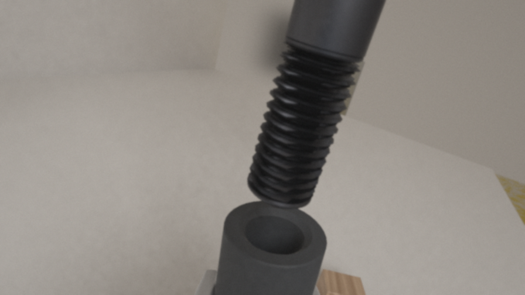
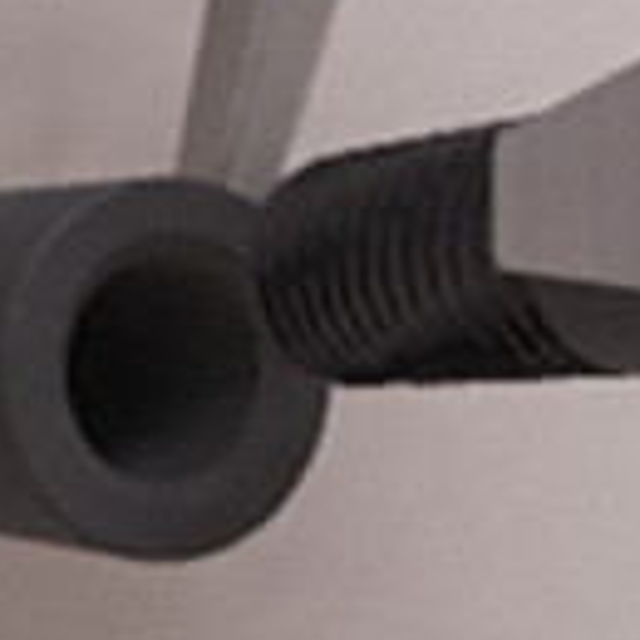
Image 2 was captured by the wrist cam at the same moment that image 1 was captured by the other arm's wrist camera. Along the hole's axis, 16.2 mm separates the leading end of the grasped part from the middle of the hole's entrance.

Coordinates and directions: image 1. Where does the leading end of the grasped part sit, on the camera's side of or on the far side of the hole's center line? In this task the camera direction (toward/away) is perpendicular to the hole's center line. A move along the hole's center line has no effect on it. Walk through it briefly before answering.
Image 1: leading end at [278, 189], hole at [275, 228]
Image 2: leading end at [340, 272], hole at [175, 370]
Let g be the gap along the axis, d the offset away from image 1's camera, and s the offset to the right in image 1
s ≈ -1.2 mm
In image 1 it looks 8.7 mm out along the axis: 0.81 g + 0.58 d = 8.7
In image 2 it looks -7.1 mm across the axis (down is positive): 0.98 d - 0.21 s = -7.1
Solving: g = 16.1 mm, d = -7.5 mm
So: camera's side

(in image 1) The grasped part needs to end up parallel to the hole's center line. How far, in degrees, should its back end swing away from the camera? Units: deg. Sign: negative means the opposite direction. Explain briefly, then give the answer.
If it were straight, the grasped part would be seen about 61° from end-on
It's seen about 60° from end-on
Its back end leans 61 - 60 = 1° towards the camera, so its leading end points away from the camera
So: 1

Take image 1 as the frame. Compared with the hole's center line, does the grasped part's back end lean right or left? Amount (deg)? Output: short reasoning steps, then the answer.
Leading end at [278, 189]
30 mm back along its center line: [319, 61]
If it were straight, that would be at [306, 57]
The difference has a component of 14.1 px right
At about 5.16 px/mm, that's 14.1 / 5.16 = 2.7 mm
Its back end leans asin(2.7 / 30) = 5° that way, so its leading end points left
So: 5° right

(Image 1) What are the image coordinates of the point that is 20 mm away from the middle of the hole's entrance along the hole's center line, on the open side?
[289, 162]

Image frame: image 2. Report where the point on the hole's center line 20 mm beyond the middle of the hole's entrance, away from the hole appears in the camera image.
[333, 378]

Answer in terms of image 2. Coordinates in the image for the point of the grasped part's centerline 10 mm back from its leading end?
[419, 262]

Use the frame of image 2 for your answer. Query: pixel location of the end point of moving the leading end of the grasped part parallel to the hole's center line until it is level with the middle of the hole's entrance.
[213, 274]

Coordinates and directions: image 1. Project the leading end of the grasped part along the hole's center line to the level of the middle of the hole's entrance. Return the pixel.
[267, 245]

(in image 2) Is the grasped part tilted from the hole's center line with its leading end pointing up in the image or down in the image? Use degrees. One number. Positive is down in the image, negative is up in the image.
3
